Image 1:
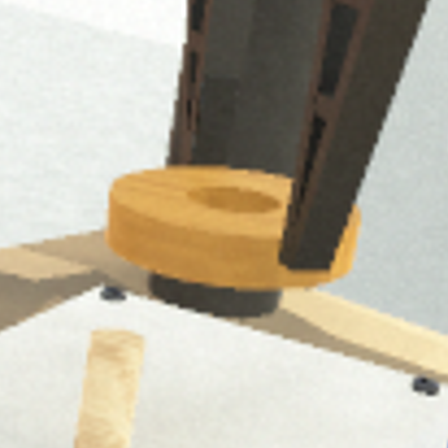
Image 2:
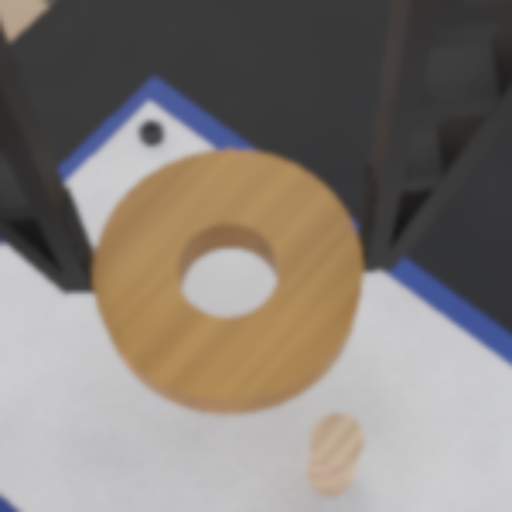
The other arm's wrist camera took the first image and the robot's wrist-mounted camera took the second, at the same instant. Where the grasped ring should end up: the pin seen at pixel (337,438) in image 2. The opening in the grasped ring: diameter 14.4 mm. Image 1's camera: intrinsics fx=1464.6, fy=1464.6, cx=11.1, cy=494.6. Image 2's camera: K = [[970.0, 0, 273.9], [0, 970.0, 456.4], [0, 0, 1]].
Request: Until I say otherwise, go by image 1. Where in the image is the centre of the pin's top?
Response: (118, 337)
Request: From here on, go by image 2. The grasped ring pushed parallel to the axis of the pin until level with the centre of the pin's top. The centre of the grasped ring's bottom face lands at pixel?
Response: (233, 319)
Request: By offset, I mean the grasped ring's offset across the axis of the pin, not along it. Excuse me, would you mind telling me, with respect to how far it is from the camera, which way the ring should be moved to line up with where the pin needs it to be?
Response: Nearer the camera
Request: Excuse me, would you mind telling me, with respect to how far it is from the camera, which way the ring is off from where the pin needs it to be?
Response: Too far from the camera
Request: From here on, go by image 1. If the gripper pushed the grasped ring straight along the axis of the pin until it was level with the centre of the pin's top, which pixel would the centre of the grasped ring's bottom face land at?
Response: (217, 307)
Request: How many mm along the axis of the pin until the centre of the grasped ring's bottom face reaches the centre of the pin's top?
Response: 9.5 mm
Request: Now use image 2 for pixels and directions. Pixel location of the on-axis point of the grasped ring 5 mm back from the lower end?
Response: (228, 278)
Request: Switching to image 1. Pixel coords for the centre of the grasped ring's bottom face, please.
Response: (227, 249)
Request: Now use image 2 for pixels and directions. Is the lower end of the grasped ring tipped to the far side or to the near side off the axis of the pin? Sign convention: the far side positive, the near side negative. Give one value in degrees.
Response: 2
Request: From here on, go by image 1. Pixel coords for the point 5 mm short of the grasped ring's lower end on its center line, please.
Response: (232, 217)
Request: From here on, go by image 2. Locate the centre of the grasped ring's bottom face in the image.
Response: (230, 292)
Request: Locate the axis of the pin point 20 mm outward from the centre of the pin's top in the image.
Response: (346, 392)
